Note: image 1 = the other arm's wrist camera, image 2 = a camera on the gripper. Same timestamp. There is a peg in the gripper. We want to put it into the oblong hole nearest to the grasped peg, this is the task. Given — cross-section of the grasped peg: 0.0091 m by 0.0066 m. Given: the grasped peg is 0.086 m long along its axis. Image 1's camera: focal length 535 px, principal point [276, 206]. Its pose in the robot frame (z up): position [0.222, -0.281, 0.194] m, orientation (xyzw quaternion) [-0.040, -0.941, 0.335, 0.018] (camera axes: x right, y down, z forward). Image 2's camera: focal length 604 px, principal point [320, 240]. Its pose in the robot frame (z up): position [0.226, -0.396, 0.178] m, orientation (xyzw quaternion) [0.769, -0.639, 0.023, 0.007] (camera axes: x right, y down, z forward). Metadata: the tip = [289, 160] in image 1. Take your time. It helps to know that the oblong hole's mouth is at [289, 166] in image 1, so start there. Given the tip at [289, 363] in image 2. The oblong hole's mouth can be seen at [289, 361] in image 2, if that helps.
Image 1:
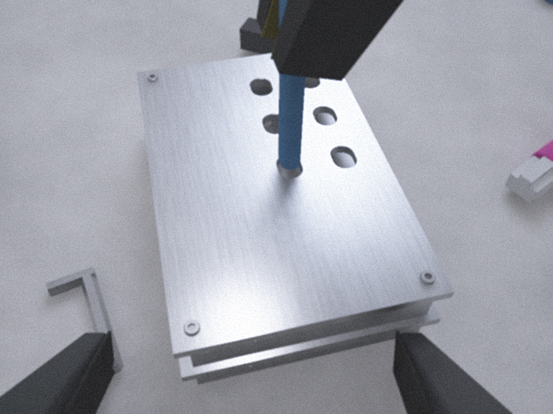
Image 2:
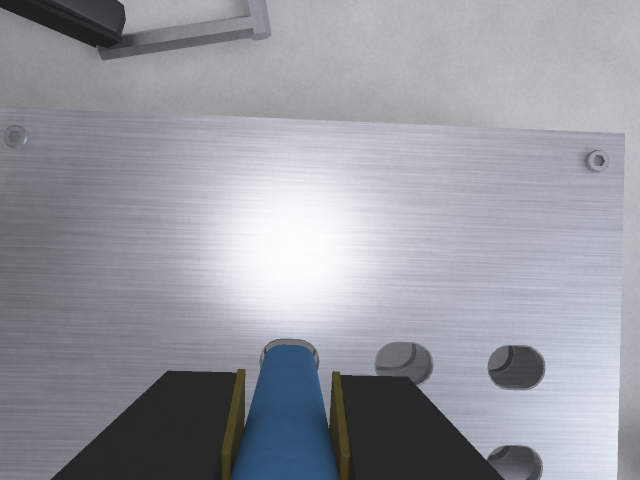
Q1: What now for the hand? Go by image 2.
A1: It's lined up and straight, so guide it straight in.
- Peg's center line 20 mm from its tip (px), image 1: [290, 112]
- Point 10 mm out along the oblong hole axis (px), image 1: [290, 143]
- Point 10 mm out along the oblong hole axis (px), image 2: [289, 372]
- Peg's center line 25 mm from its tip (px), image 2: [288, 397]
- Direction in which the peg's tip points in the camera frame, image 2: [-0.04, 0.02, 1.00]
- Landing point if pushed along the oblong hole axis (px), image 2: [289, 360]
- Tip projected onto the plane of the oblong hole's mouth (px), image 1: [288, 166]
